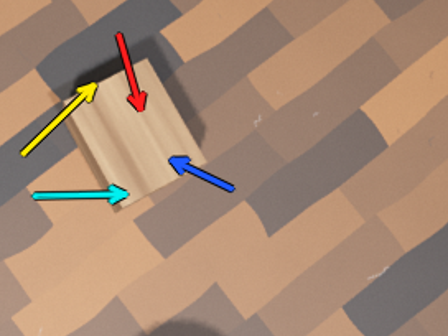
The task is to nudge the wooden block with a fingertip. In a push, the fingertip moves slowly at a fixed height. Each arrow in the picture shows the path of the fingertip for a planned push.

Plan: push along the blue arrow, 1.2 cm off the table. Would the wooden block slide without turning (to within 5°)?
Yes.
